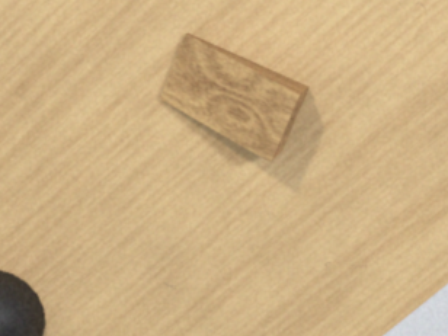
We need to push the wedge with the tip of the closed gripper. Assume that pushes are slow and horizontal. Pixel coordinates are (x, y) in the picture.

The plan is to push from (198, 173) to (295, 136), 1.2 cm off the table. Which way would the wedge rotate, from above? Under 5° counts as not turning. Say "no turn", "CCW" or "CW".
CCW
